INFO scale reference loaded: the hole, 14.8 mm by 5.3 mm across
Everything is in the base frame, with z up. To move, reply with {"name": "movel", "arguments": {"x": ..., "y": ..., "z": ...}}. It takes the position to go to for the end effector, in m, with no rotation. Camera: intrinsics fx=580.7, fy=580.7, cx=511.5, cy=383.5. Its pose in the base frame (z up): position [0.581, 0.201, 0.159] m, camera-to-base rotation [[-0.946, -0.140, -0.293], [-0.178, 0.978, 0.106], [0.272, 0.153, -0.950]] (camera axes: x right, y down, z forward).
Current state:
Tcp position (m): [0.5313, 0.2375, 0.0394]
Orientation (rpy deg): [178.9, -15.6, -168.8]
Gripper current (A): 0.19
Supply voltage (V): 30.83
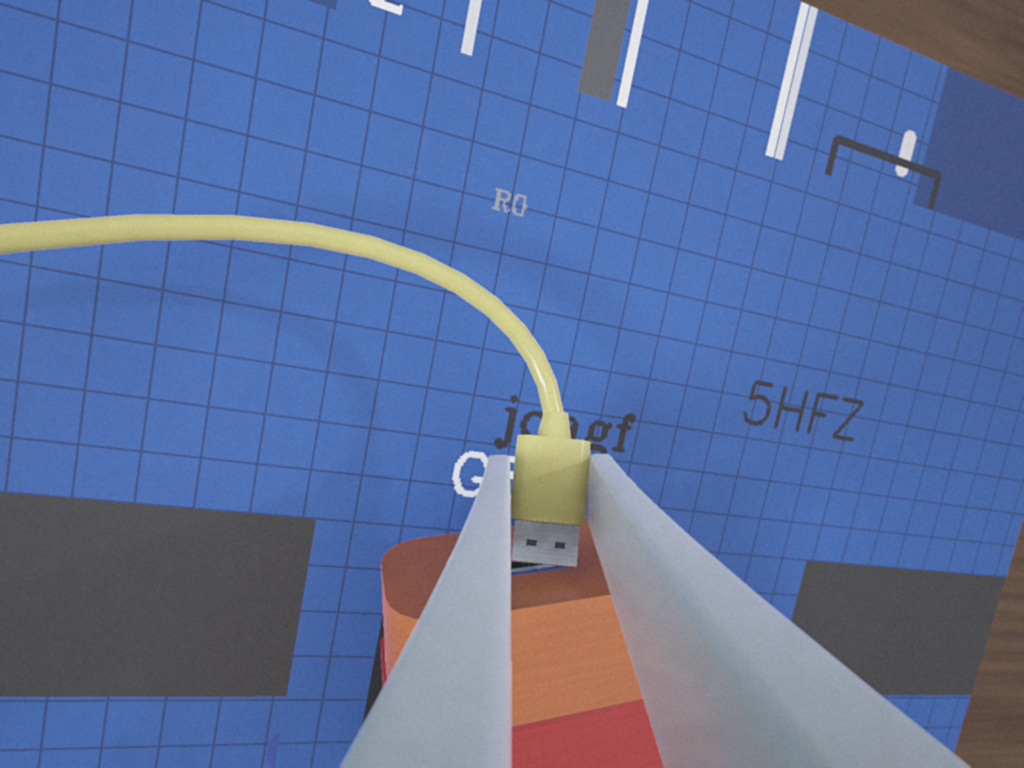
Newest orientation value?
[178.9, -15.6, -168.8]
